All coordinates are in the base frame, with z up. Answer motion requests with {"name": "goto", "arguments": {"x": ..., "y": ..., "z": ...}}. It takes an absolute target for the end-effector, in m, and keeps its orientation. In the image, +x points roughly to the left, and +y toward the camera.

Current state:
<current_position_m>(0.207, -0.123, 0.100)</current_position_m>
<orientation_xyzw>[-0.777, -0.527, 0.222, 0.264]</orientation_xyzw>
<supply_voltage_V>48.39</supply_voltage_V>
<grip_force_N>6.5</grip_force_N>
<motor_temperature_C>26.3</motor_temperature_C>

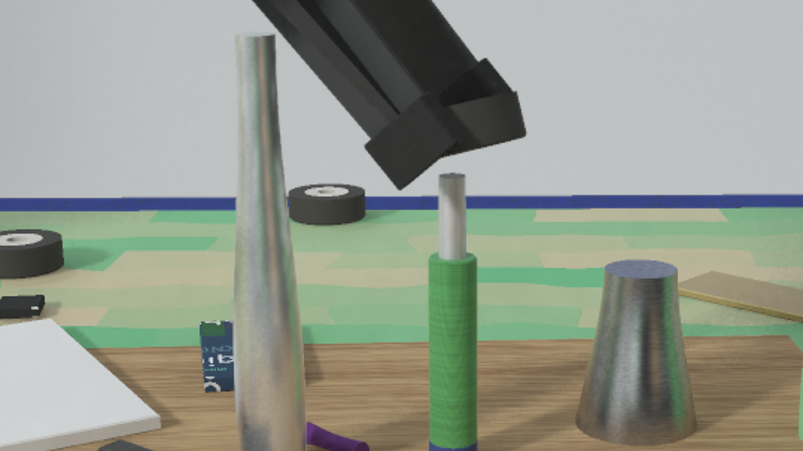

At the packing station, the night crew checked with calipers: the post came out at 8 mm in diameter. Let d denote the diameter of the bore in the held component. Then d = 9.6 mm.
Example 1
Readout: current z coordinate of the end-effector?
0.100
